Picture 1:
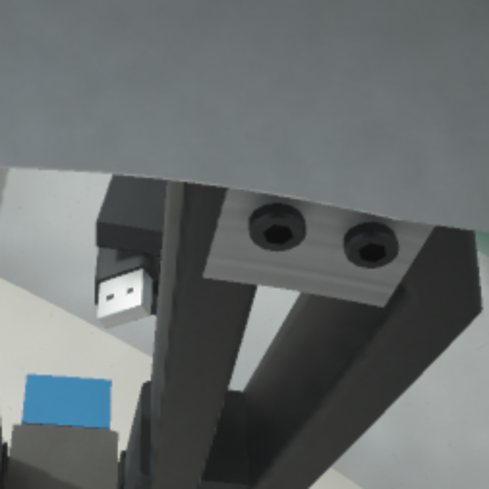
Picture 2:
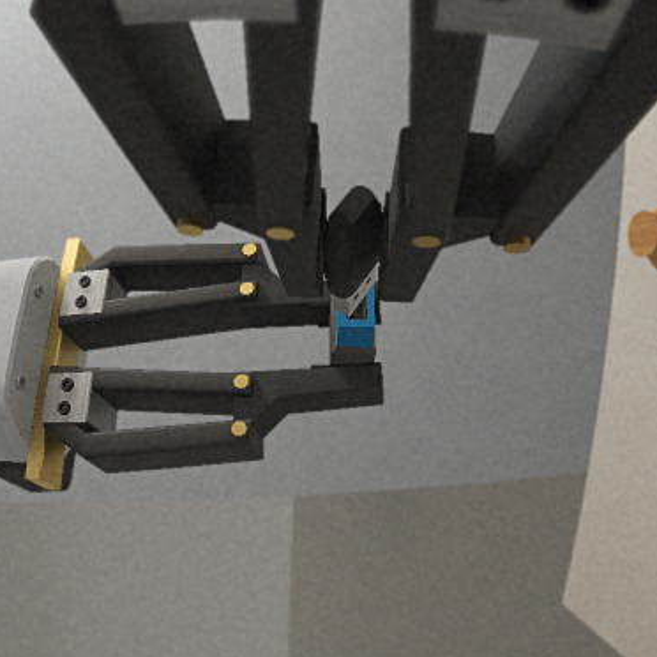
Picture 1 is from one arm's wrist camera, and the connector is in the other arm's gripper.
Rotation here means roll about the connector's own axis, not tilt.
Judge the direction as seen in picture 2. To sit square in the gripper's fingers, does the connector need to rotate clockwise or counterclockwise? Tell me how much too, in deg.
counterclockwise, 31.7°
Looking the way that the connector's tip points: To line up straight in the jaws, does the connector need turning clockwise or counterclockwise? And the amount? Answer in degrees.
counterclockwise, 31.7°
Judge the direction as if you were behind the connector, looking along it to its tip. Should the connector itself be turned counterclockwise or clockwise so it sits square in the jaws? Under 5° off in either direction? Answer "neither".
counterclockwise
